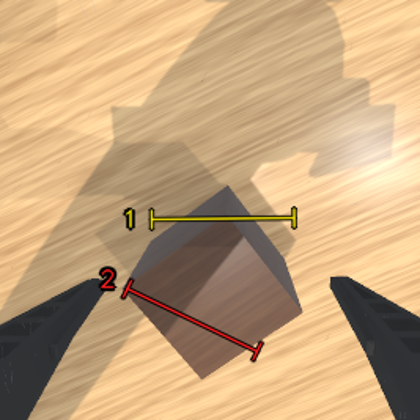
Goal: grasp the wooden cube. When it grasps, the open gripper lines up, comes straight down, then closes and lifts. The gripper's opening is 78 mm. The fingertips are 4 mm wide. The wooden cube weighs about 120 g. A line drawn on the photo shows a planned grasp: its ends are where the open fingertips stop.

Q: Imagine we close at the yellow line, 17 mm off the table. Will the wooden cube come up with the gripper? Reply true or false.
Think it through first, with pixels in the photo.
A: Open fingertips: (151, 219) and (294, 217)
Way in: clear.
The fingers overlap it by 41 mm from their tips.
They meet a corner or a slope.
That's too steep for friction to hold.
Answer: false
